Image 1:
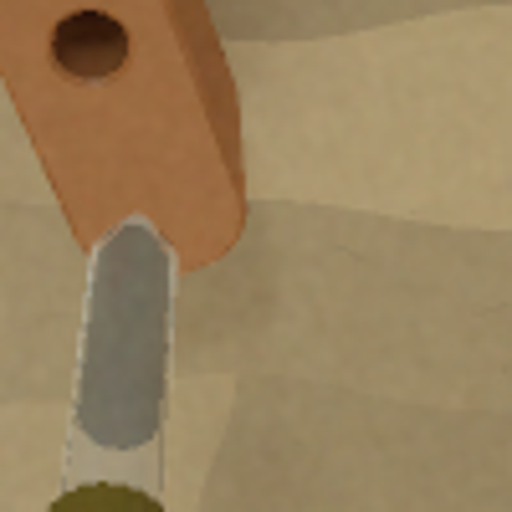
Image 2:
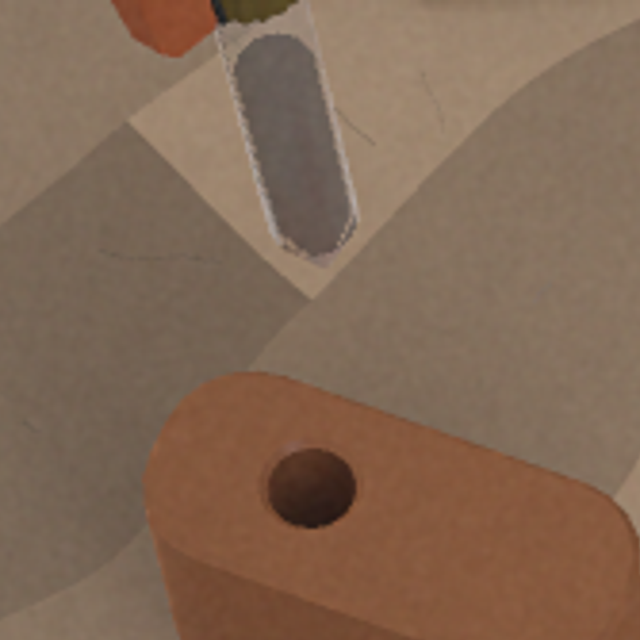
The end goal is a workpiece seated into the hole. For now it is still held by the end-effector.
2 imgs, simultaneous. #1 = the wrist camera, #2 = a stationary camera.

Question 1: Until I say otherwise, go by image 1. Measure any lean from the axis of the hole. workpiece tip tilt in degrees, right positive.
2.3
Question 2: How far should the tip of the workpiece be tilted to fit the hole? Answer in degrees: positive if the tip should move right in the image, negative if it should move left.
-2.3°
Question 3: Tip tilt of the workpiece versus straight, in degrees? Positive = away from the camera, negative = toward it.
+1.8°
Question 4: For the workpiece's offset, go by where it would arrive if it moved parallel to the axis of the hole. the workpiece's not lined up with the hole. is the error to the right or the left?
to the right
